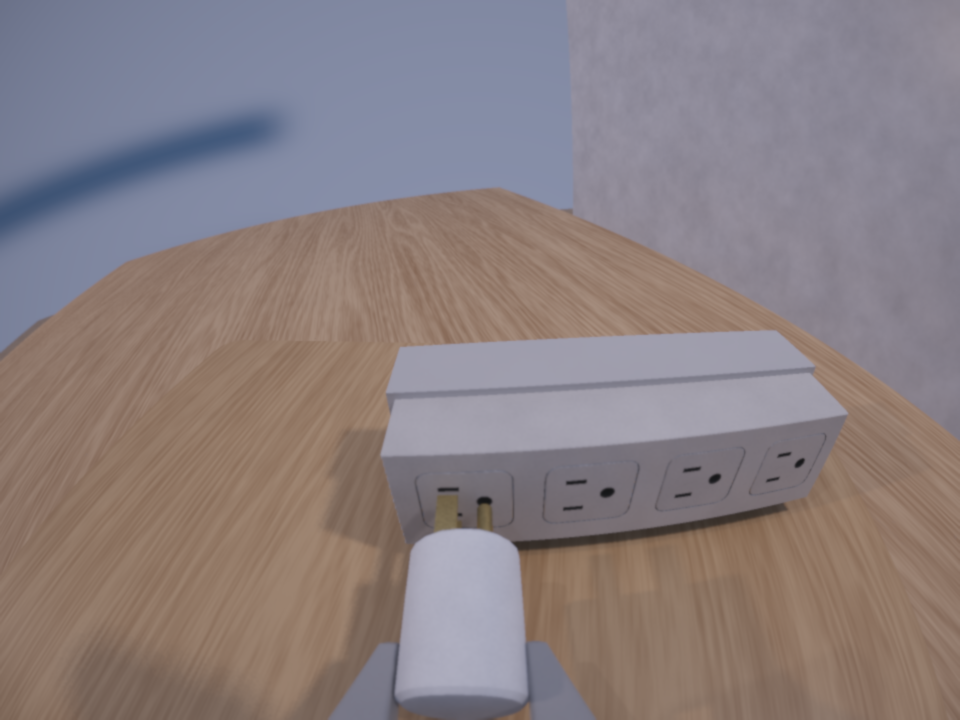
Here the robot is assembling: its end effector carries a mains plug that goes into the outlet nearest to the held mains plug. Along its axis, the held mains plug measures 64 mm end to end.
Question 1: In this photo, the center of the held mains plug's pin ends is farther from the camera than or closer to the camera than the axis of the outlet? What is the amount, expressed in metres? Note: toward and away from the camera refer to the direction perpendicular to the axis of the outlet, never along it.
0.000 m
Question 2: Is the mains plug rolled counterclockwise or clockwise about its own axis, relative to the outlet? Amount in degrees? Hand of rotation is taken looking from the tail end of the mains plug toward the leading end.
0 degrees
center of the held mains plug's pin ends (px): (465,508)
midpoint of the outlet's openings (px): (466,502)
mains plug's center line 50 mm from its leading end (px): (462,656)
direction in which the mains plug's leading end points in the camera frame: [0.00, -0.51, 0.86]
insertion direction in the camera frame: [0.00, -0.51, 0.86]
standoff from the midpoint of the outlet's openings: 0.003 m
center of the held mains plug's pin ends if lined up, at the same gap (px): (466,508)
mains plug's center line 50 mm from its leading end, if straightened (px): (462,656)
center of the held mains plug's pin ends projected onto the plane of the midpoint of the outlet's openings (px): (466,502)
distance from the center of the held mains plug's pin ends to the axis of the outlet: 0.000 m
